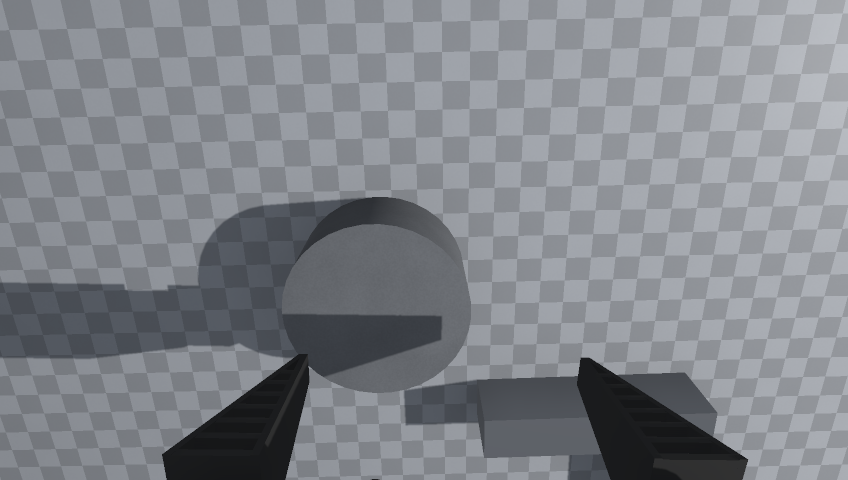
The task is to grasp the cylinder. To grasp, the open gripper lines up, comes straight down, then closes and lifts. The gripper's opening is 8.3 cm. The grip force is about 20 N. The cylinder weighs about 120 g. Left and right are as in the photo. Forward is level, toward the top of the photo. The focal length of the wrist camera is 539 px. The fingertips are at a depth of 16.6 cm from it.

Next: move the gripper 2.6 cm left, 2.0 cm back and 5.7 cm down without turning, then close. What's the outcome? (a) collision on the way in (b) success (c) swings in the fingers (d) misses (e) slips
b

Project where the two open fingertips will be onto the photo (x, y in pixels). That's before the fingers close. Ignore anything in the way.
(275, 332) and (474, 334)

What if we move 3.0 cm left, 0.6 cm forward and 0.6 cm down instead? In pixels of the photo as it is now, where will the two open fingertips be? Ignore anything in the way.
(215, 342) and (481, 345)

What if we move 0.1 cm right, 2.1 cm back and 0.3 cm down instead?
(318, 419) and (572, 421)
